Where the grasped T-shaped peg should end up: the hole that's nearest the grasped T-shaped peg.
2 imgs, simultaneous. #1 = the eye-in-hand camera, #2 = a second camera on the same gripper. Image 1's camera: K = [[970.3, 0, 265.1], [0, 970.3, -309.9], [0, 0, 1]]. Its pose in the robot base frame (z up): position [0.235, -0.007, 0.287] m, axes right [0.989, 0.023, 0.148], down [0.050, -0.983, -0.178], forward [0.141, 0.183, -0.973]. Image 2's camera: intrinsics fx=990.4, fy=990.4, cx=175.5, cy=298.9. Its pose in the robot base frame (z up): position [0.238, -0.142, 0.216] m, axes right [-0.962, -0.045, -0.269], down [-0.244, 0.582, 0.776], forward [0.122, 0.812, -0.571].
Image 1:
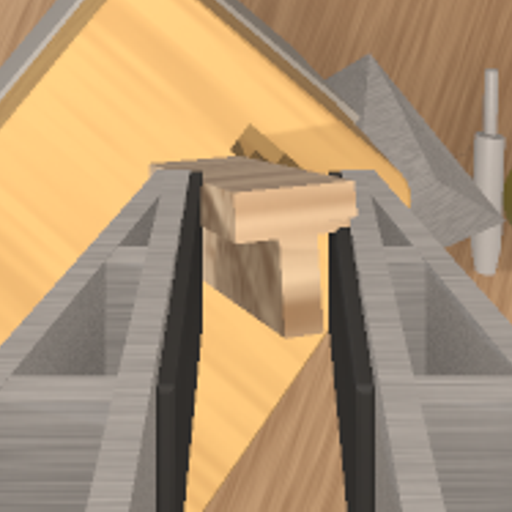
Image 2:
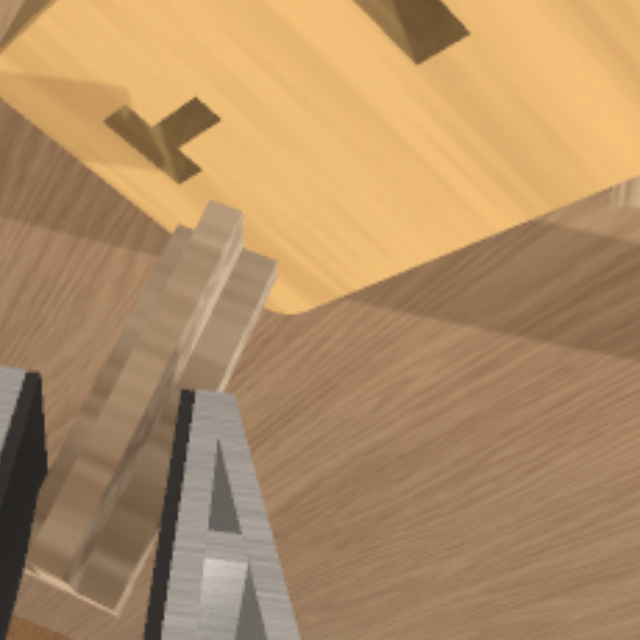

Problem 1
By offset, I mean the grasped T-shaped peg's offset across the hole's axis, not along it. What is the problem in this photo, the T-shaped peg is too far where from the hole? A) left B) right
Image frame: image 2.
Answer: B
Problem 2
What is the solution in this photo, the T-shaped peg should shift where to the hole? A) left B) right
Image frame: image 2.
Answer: A
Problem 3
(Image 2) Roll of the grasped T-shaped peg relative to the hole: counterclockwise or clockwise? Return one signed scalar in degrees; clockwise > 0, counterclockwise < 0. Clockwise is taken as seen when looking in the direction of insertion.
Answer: -40.5
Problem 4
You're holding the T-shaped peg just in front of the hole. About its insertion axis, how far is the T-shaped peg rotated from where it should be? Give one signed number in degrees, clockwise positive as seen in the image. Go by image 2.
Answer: -40.5°
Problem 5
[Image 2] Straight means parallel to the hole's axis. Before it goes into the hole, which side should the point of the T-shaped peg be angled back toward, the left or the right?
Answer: It should be angled back toward the left.
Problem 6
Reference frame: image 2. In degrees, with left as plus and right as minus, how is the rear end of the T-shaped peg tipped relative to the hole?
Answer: +6.8°
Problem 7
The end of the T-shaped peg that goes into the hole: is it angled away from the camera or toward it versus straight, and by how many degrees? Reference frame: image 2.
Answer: Toward the camera, 13.2°
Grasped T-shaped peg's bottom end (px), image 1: [195, 211]
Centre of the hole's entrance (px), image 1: [255, 188]
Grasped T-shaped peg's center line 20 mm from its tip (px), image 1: [235, 229]
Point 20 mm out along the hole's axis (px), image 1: [276, 237]
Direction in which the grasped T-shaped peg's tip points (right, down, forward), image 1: [-0.30, 0.36, 0.88]
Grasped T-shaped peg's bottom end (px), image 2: [227, 233]
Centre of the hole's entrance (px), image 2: [173, 131]
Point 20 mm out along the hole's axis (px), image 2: [125, 252]
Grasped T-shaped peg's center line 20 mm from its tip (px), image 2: [153, 381]
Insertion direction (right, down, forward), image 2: [0.27, -0.78, 0.57]
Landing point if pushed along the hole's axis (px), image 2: [252, 156]
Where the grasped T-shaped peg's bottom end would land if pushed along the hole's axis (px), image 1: [189, 181]
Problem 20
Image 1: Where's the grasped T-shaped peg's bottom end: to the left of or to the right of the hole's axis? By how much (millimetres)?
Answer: 9.0 mm left
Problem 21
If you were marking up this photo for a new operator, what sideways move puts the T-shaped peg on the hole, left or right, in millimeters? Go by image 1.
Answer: Right, 9.0 mm
